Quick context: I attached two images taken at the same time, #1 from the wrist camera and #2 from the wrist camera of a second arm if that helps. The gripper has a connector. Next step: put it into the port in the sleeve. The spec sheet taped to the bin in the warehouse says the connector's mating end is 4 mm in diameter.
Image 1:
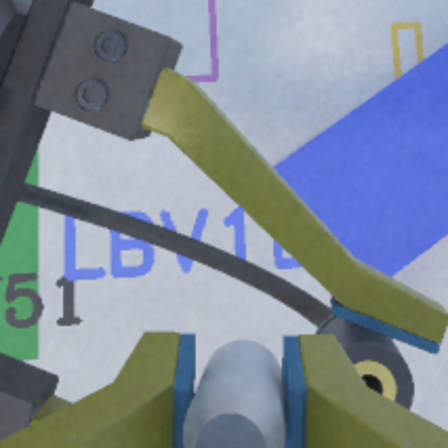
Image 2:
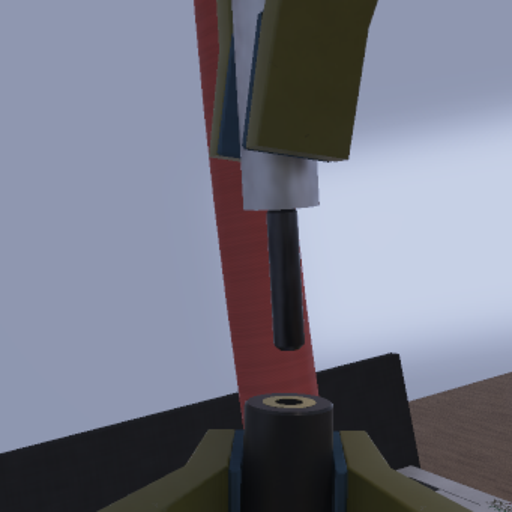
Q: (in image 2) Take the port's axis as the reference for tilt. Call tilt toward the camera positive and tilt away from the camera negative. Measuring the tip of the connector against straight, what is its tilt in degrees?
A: -4.2°
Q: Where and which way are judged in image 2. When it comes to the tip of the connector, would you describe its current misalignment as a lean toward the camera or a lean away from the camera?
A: Away
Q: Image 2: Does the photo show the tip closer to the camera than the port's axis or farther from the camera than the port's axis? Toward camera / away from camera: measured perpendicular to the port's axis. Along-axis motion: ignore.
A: Closer
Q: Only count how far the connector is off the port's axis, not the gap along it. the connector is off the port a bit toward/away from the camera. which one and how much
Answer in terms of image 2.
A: toward, 18.9 mm
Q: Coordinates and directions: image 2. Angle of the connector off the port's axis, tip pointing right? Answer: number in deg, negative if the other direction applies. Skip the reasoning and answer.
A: 4.5
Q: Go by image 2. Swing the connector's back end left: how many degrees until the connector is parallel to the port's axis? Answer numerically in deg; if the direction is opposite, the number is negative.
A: -4.5
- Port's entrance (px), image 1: (368, 389)
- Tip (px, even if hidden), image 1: (247, 359)
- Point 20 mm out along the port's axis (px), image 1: (387, 433)
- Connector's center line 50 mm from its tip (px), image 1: (232, 441)
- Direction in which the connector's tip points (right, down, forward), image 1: [0.03, 0.20, 0.98]
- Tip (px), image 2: (289, 348)
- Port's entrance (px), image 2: (289, 402)
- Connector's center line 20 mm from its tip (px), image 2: (280, 191)
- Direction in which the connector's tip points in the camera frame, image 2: [0.06, 1.00, -0.01]
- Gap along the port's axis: 10.9 mm
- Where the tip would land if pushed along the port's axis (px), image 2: (287, 435)
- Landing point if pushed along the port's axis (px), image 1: (246, 340)
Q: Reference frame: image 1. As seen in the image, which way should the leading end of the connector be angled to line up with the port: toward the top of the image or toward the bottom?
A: top
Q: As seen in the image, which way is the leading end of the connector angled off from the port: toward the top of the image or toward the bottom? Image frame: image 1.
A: bottom
